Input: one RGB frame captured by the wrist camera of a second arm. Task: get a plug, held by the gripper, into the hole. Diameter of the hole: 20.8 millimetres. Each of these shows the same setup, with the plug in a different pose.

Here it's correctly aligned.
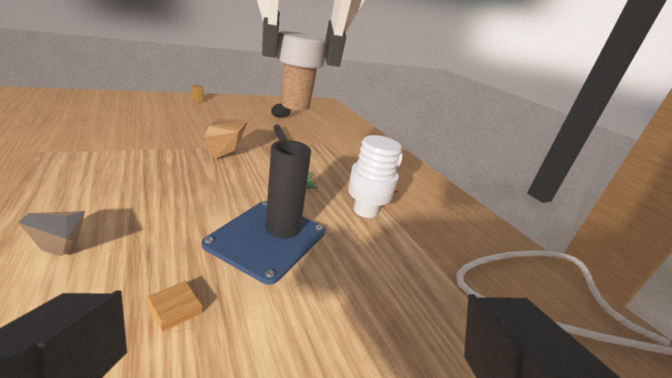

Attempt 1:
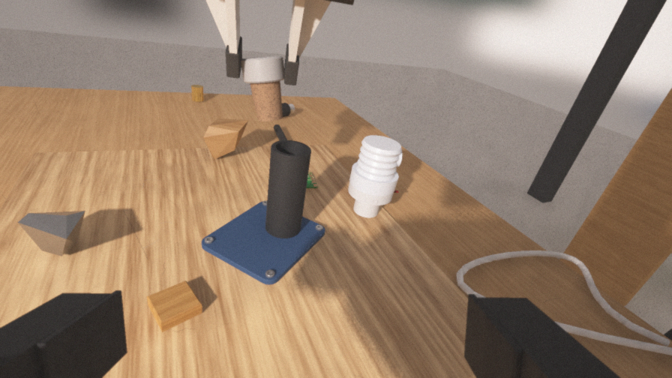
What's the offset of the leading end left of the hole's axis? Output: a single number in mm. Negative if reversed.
15.9
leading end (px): (270, 118)
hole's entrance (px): (291, 147)
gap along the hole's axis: 9.7 mm

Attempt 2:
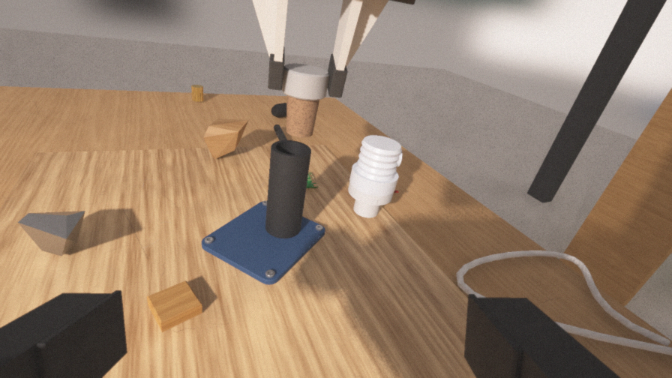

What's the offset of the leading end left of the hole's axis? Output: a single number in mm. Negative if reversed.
-4.2
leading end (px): (299, 132)
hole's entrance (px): (291, 147)
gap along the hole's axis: 10.8 mm

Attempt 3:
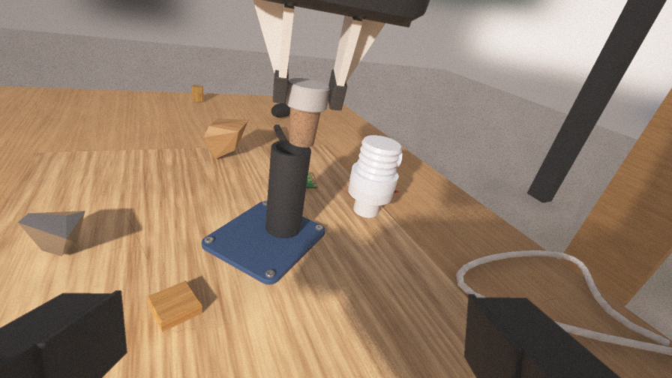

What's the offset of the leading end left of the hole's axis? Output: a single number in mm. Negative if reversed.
-6.3
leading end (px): (301, 142)
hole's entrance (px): (291, 147)
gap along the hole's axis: 0.6 mm

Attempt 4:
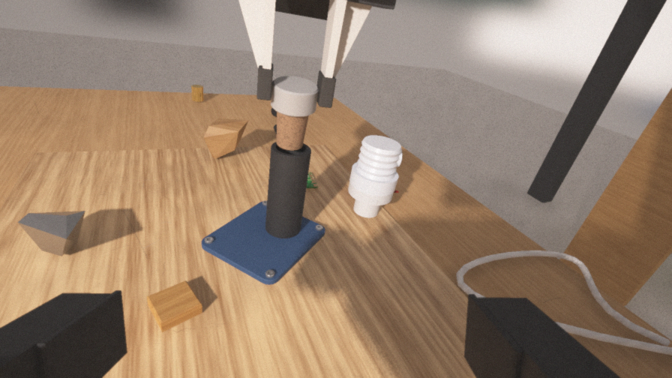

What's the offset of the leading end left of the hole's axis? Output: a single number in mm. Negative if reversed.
1.4
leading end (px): (289, 143)
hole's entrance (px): (291, 147)
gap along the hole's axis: 2.7 mm

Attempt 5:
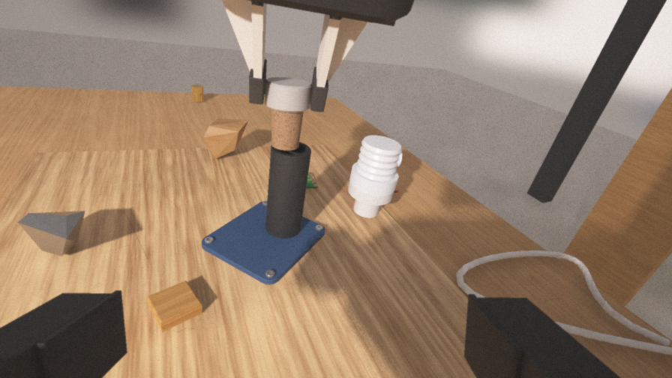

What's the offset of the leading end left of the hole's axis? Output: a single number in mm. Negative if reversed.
4.2
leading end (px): (285, 145)
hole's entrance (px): (291, 147)
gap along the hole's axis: 2.8 mm

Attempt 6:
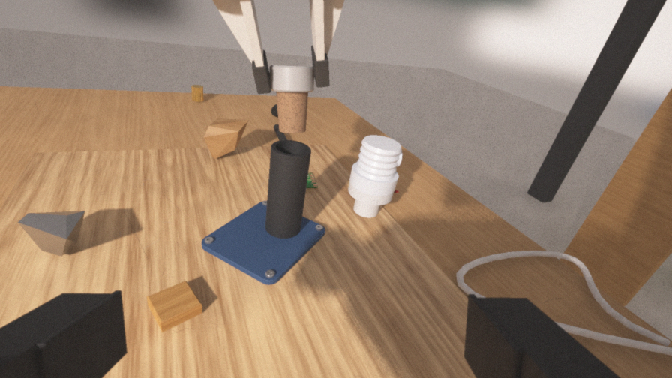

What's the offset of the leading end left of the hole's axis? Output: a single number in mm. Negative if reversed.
0.4
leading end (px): (292, 130)
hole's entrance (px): (291, 147)
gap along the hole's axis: 10.3 mm

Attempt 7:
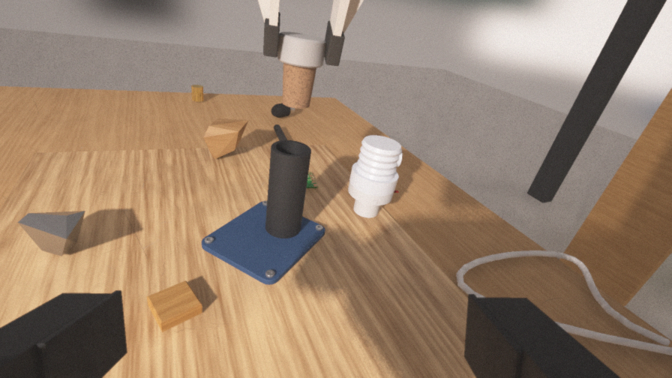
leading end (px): (296, 104)
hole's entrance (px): (291, 147)
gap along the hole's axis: 27.8 mm
